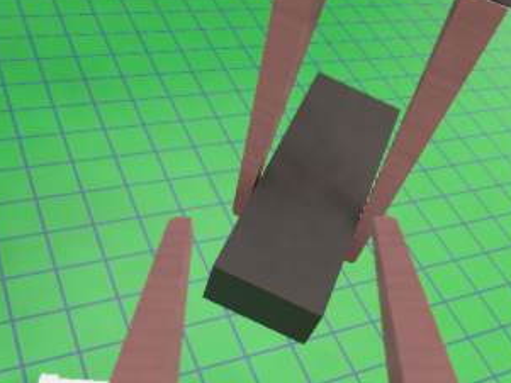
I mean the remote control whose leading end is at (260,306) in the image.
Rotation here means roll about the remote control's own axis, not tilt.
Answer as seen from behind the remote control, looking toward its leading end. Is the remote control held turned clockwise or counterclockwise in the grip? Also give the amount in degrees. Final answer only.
Counterclockwise, 4°
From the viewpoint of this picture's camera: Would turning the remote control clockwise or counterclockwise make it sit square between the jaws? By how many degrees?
Counterclockwise, 4°
